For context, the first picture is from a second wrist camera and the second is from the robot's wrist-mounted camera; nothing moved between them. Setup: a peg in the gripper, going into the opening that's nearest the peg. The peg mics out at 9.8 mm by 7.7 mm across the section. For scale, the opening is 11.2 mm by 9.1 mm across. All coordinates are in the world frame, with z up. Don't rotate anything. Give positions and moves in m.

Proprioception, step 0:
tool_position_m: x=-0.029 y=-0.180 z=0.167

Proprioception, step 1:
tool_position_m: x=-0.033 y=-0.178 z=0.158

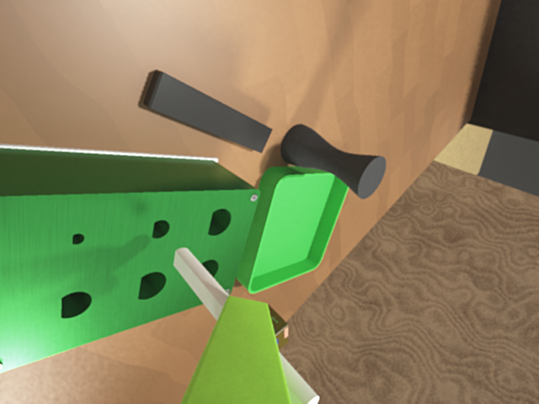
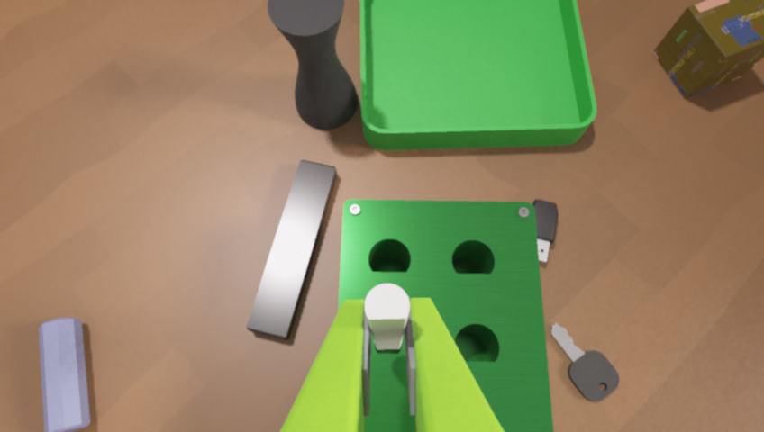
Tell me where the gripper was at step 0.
x=-0.029 y=-0.180 z=0.167
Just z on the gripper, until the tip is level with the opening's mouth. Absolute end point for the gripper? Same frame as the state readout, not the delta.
x=-0.033 y=-0.178 z=0.132
